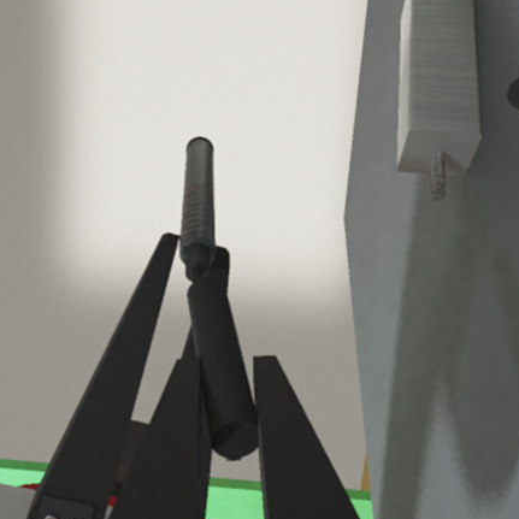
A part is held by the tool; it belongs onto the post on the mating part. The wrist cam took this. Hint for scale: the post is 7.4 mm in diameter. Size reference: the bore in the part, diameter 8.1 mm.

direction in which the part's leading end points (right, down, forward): [-0.15, -0.59, 0.80]
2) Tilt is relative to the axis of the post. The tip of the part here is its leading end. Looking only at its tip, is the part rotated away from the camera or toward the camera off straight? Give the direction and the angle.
Toward the camera, 3°
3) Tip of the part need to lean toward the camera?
No
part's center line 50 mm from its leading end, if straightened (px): (206, 415)
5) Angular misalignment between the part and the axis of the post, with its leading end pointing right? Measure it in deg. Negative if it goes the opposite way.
-7
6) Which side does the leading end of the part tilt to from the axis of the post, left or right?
left
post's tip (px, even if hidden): (196, 286)
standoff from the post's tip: 3 mm
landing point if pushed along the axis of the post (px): (206, 287)
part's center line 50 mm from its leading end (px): (233, 424)
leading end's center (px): (206, 293)
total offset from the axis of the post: 3 mm
